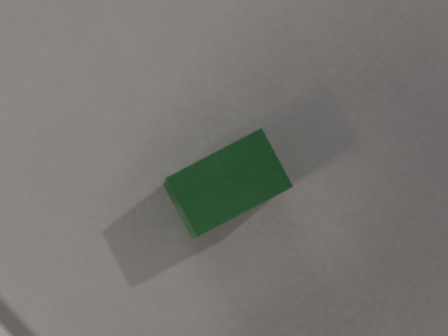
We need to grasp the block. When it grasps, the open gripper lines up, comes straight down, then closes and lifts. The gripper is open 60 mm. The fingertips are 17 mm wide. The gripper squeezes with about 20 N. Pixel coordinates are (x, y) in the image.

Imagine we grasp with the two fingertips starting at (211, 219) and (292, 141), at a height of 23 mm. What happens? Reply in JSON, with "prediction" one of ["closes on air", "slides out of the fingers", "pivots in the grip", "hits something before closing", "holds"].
{"prediction": "hits something before closing"}
